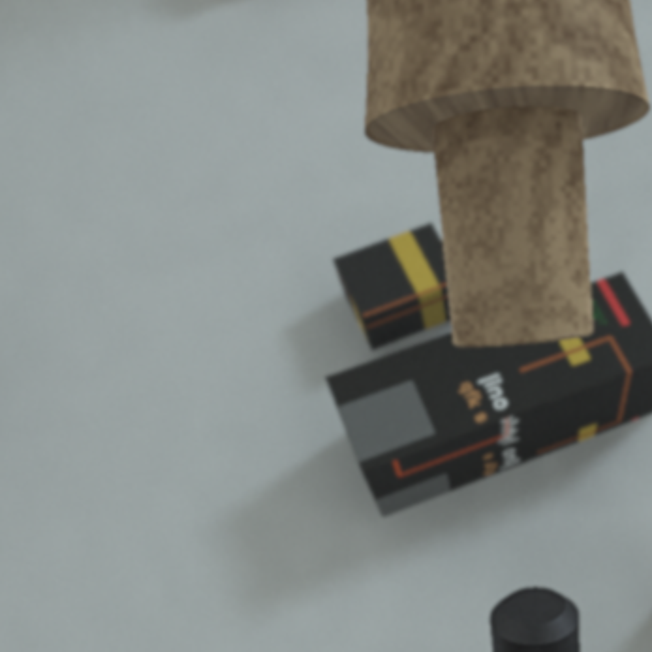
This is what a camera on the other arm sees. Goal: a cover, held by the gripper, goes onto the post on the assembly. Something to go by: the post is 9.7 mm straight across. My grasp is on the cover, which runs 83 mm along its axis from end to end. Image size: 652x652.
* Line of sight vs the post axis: 53.7 degrees
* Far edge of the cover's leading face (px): (523, 336)
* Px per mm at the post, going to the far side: 5.6
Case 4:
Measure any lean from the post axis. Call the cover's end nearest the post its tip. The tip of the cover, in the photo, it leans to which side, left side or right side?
right
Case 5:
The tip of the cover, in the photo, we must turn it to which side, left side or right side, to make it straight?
left
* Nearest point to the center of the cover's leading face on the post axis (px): (523, 379)
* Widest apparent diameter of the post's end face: 63 px
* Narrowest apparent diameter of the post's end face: 38 px
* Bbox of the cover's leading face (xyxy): [453, 333, 592, 346]
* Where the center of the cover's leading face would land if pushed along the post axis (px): (532, 546)
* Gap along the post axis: 25.1 mm
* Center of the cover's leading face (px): (523, 340)
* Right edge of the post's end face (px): (565, 603)
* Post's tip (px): (534, 604)
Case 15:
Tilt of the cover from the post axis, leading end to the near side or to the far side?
Near side
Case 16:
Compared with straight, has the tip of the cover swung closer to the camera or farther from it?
closer
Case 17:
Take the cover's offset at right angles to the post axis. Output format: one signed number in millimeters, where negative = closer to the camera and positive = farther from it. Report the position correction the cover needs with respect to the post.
-11.9
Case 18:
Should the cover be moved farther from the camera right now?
No
